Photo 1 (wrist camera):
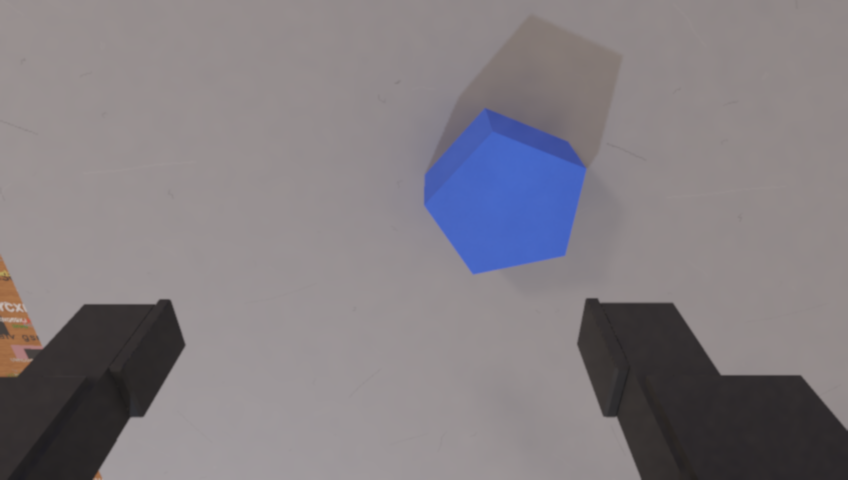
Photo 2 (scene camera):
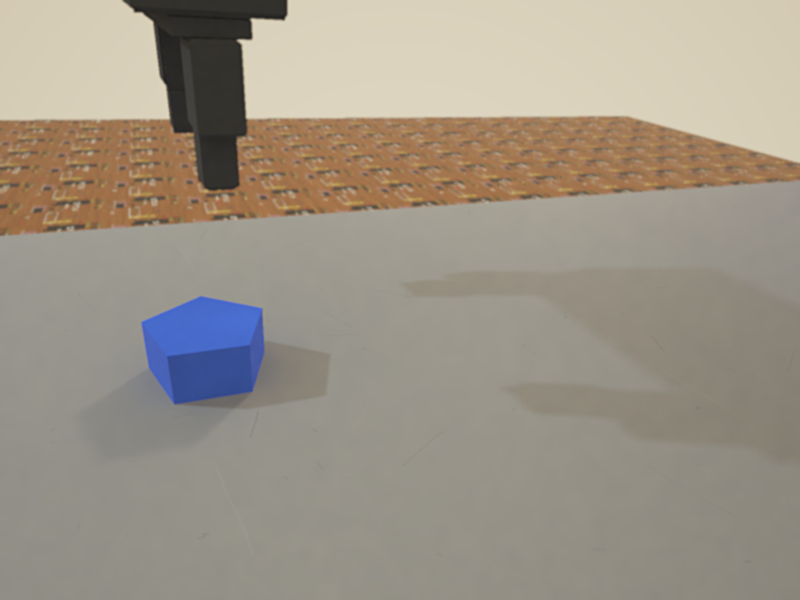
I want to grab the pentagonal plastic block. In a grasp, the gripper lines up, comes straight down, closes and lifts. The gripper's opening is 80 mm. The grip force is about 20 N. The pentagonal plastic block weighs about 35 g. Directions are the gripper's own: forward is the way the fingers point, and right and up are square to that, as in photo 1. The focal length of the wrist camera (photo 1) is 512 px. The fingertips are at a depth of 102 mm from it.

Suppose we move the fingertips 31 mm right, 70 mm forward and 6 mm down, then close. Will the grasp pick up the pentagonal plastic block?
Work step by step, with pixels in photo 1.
Open fingertips: (369, 194) and (617, 193)
Their height above the table: 16 mm
Way in: clear.
The fingers overlap it by 7 mm from their tips.
Width at the pads: 47 mm
Once gripped, the pads press on it head-on.
Weight: about 35 g
Center of mass: (503, 194), 3 mm horizontally from the middle of where it's gripped
The pads can hold that.
Answer: Yes

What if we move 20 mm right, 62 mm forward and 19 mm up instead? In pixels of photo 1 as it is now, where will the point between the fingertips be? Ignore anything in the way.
(464, 127)

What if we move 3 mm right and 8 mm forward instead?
(396, 295)

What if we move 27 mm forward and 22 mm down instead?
(392, 319)

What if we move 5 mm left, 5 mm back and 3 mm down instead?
(353, 353)

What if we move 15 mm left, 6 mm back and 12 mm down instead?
(306, 386)

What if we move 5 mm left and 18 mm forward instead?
(365, 270)

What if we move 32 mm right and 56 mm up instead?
(583, 16)

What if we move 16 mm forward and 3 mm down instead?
(385, 287)
